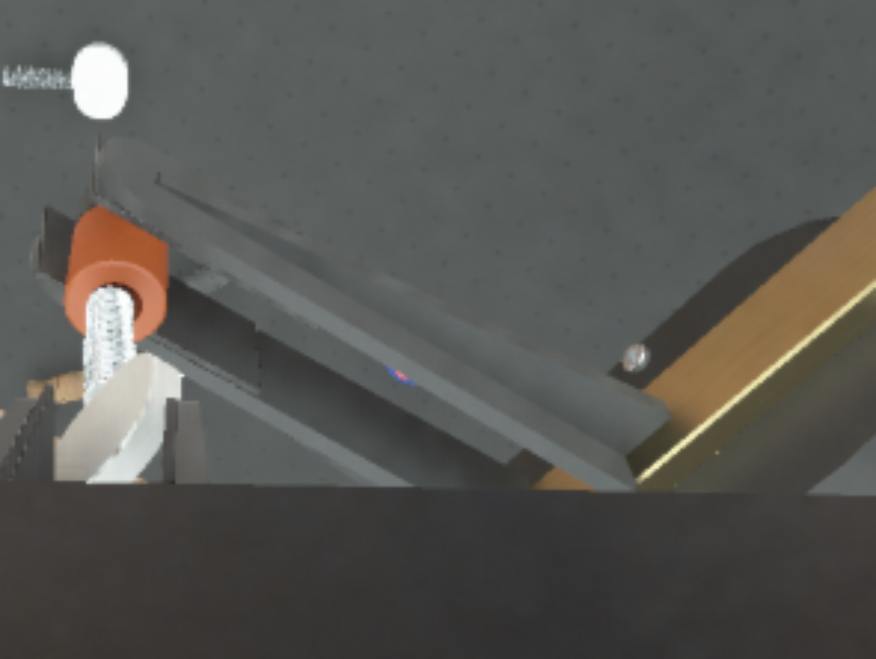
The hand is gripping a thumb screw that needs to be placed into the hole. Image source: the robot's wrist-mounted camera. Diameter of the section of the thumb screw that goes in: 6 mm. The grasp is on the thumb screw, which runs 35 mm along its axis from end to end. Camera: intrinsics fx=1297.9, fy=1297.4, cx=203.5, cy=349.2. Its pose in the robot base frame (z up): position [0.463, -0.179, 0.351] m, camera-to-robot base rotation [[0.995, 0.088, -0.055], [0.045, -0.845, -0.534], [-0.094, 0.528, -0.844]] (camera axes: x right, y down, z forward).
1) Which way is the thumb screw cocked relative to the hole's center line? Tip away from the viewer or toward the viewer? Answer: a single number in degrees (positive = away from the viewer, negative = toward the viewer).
3

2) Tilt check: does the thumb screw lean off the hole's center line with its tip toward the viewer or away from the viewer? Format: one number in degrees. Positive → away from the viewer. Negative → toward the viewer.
3

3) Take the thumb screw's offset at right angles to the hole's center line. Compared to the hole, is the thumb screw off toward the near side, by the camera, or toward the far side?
Toward the near side, 1.2 mm.

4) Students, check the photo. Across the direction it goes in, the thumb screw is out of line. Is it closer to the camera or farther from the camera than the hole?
Closer

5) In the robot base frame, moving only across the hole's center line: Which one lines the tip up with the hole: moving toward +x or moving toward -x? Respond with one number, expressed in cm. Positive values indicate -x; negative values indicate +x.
-0.06

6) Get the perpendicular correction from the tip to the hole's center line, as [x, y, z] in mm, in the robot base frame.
[0.6, -1.3, -0.2]

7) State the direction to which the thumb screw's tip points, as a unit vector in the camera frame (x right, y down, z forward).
[-0.06, -0.56, 0.83]

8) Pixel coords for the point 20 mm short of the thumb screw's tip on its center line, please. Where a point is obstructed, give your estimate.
[109, 399]

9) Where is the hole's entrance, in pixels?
[115, 305]

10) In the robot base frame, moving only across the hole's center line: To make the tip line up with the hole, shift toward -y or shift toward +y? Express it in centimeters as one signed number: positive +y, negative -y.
-0.13

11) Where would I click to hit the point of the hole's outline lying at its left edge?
[88, 302]

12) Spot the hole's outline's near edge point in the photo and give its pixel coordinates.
[117, 282]

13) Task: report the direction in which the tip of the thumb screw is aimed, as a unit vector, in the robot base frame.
[-0.15, 0.03, -0.99]

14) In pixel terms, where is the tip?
[109, 305]

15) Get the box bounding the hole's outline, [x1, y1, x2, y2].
[87, 282, 142, 327]

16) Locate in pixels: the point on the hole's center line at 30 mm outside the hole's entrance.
[101, 460]

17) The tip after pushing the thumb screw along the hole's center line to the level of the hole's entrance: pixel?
[110, 296]

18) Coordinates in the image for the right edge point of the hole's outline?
[142, 307]

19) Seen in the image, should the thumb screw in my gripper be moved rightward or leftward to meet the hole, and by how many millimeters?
Rightward, 0.7 mm

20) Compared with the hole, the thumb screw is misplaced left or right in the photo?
Left

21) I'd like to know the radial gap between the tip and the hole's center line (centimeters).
0.14 cm
